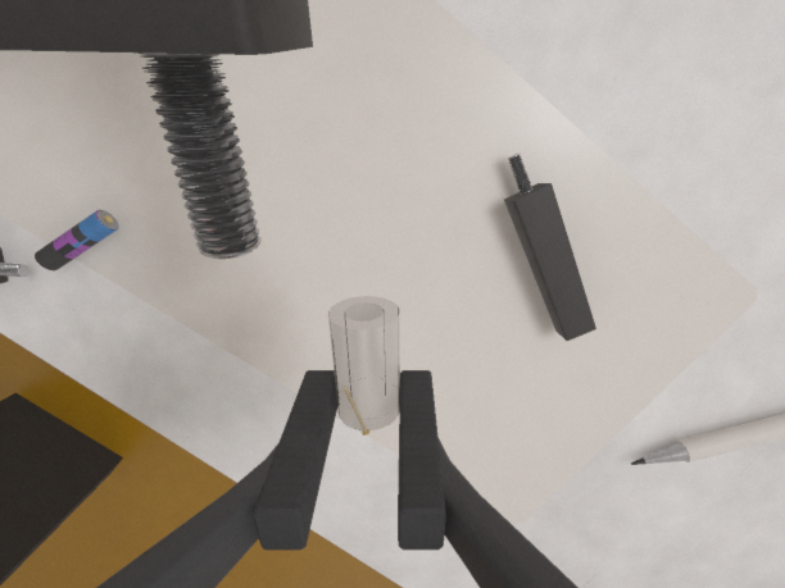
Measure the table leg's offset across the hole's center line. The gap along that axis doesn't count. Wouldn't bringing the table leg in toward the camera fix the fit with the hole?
No
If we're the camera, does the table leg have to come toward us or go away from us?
away from us
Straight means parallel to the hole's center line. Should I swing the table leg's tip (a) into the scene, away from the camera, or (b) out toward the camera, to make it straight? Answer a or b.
b
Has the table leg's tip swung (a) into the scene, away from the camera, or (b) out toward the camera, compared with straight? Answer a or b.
a
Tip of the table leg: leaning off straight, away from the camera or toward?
Away
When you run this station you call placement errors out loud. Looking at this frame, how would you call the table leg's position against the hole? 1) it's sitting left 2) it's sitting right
1
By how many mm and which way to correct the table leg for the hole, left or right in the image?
19.9 mm right
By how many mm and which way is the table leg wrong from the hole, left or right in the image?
19.9 mm left
